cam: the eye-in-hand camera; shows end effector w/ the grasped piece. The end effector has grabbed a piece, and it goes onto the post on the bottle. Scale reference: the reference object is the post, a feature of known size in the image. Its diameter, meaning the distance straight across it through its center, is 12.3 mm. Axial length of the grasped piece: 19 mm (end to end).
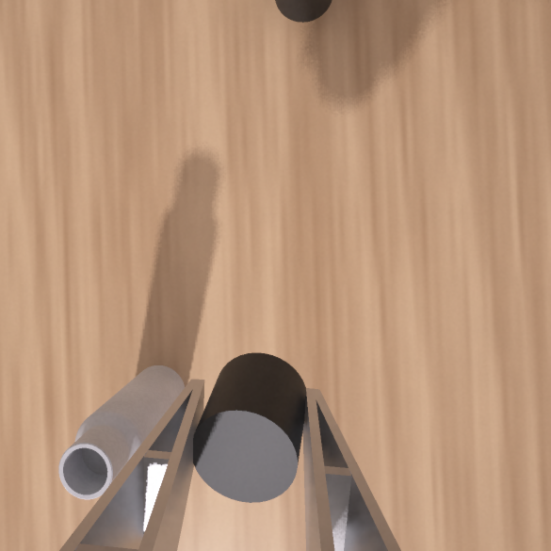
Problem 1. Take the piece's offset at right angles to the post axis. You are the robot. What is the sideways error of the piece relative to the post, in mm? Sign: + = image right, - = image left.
+38.8 mm
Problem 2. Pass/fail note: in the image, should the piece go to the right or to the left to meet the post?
To the left
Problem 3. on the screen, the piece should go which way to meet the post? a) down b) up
a
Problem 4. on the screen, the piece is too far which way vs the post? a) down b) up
b
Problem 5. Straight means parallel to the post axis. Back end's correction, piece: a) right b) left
a
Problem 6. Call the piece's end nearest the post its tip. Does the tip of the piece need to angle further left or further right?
Further left
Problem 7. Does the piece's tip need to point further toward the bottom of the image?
Yes
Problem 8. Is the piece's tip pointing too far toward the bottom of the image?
No
